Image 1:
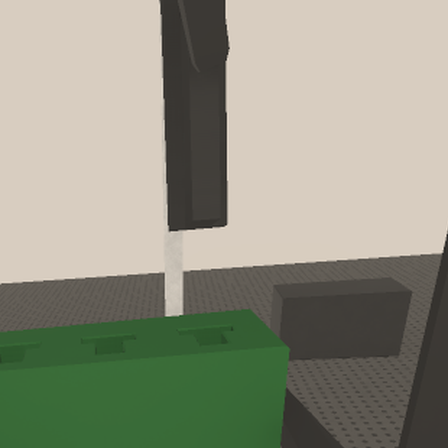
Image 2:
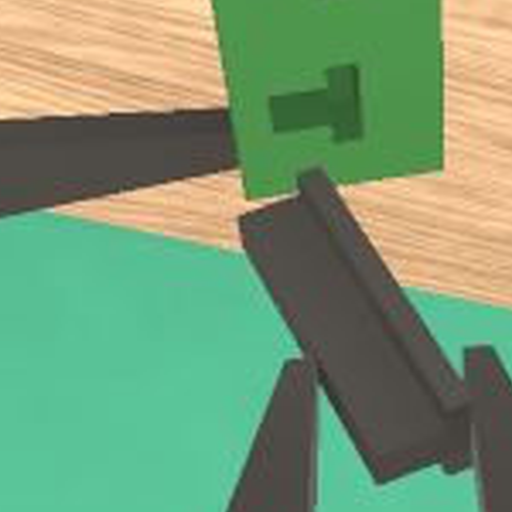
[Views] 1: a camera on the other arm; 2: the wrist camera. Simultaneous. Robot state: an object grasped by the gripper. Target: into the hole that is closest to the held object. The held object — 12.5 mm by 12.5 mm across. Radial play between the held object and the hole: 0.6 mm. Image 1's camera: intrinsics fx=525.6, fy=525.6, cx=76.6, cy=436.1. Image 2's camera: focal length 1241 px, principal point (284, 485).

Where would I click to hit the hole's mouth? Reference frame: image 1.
(209, 334)

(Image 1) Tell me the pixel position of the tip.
(201, 224)

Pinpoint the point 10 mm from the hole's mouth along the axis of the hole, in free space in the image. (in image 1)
(210, 295)

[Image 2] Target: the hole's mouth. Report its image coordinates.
(315, 111)

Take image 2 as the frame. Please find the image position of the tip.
(281, 216)

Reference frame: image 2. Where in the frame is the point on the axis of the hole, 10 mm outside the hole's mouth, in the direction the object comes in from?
(323, 151)

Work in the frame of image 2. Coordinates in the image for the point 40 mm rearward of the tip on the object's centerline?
(405, 419)

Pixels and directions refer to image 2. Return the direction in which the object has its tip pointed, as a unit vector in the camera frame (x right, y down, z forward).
[-0.37, -0.73, 0.58]

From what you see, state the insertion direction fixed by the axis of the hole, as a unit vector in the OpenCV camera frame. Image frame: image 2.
[-0.10, -0.79, 0.61]

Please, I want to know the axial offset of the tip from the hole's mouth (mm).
27.3 mm

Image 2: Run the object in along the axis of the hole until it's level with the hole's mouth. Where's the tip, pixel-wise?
(264, 97)

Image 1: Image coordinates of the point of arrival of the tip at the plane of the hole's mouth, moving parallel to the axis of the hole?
(199, 346)

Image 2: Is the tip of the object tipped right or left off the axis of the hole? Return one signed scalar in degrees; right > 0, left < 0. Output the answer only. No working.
-15.9

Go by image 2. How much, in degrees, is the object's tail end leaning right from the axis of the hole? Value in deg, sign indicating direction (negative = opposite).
15.9

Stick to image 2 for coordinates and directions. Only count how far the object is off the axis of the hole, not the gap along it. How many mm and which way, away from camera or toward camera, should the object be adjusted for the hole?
4.0 mm away from the camera.

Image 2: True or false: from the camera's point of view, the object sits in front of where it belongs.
True

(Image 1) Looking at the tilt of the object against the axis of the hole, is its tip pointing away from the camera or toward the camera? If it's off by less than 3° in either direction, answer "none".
Toward

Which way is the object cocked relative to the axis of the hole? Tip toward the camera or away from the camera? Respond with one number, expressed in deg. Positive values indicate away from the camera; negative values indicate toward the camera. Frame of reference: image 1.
-15.8

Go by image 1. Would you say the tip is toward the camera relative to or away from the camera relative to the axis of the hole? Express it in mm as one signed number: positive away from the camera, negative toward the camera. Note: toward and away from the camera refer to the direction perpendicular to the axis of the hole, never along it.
-8.0

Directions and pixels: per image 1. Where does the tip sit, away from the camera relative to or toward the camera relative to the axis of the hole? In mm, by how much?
Toward, 8.0 mm
